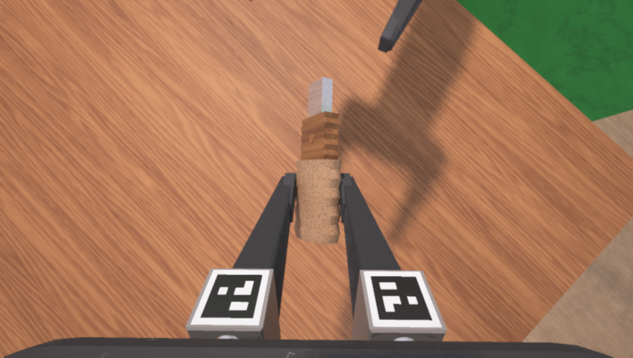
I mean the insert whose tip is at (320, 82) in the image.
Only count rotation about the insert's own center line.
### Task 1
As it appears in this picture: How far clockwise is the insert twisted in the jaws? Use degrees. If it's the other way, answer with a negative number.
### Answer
31
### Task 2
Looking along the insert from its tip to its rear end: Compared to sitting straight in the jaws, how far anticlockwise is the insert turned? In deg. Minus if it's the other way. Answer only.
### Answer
31
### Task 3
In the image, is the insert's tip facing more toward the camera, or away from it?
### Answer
away
